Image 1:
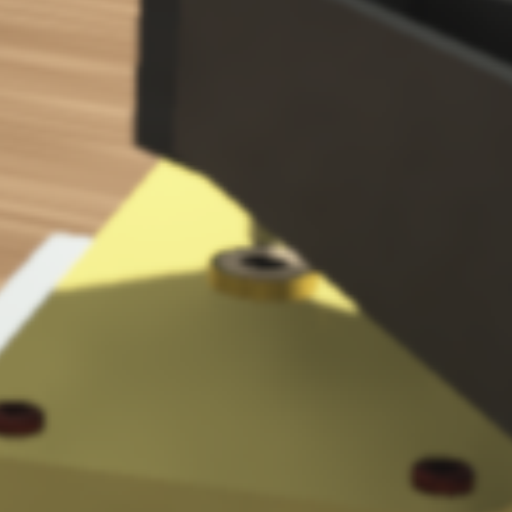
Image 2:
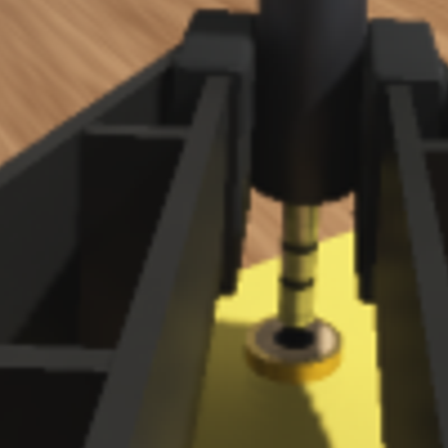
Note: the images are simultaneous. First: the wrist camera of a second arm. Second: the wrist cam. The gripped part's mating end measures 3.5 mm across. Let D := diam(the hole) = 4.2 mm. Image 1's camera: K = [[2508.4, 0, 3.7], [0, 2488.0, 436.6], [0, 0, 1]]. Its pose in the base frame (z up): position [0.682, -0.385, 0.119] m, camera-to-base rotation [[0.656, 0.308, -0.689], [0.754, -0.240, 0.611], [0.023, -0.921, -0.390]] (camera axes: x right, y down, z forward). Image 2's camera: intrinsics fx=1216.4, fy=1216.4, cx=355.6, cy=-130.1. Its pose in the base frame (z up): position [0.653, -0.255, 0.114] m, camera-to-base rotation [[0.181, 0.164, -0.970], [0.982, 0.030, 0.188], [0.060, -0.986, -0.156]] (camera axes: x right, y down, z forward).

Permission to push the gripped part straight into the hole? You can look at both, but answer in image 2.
Yes. It's lined up and straight, so slide it straight in.
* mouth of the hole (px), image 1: (264, 262)
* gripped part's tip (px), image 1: (265, 244)
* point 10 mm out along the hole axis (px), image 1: (272, 147)
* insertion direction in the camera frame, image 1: [-0.02, 0.92, 0.39]
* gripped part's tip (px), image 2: (295, 322)
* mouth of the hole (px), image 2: (294, 338)
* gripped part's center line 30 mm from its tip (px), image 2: (312, 15)
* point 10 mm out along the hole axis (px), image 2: (300, 239)
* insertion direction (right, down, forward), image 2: [-0.06, 0.99, 0.16]
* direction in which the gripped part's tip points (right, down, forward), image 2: [-0.06, 0.99, 0.16]
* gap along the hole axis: 2 mm
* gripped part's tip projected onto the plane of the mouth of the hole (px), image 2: (294, 338)
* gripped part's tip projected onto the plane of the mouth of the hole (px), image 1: (264, 263)
